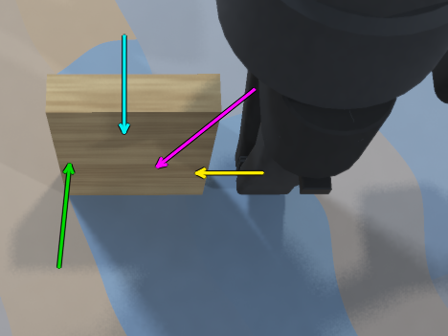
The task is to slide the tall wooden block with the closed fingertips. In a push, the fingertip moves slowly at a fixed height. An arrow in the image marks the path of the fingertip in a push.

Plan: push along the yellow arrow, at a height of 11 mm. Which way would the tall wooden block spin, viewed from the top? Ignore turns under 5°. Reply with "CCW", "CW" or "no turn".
no turn
